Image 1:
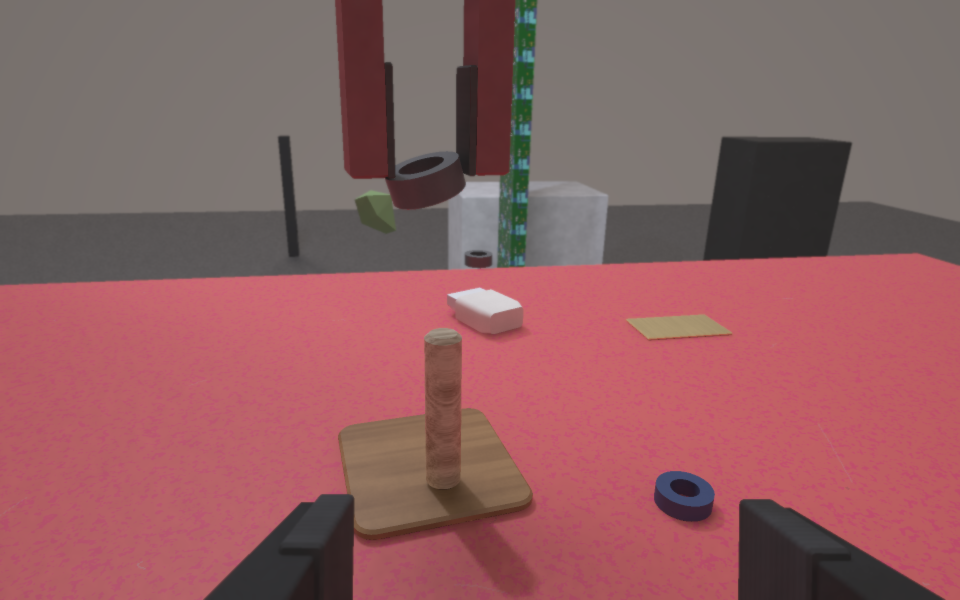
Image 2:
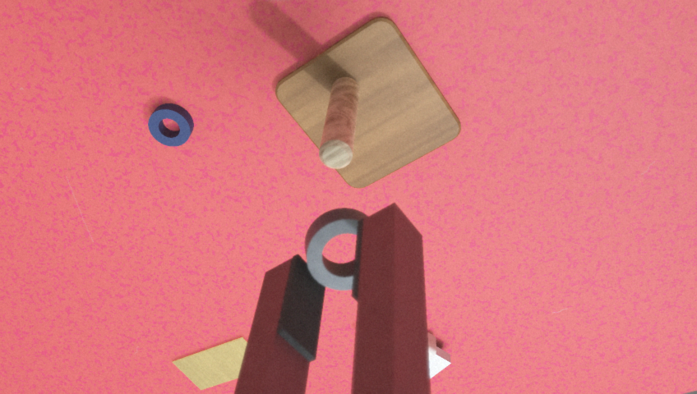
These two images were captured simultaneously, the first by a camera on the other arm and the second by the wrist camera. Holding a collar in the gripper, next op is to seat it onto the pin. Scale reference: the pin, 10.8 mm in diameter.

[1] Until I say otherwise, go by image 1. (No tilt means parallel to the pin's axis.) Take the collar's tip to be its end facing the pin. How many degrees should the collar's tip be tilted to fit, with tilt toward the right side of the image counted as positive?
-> -16°
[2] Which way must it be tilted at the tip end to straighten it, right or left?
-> left
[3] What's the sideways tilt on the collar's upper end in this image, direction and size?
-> Left, 16°
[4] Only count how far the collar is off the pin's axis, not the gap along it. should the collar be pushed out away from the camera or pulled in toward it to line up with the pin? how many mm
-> pulled in toward the camera, 4.7 mm
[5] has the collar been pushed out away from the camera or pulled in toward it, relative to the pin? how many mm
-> pushed out away from the camera, 4.7 mm
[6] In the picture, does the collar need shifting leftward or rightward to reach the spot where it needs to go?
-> It needs shifting rightward.
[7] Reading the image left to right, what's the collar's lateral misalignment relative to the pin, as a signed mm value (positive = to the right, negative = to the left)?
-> -3.5 mm
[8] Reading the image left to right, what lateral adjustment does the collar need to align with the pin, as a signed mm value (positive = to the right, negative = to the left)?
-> +3.5 mm
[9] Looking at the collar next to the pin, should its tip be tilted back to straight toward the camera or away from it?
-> Its tip should be tilted back toward the camera.
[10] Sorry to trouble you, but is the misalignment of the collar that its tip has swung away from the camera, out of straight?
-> Yes
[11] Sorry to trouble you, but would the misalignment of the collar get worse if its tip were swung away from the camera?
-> Yes
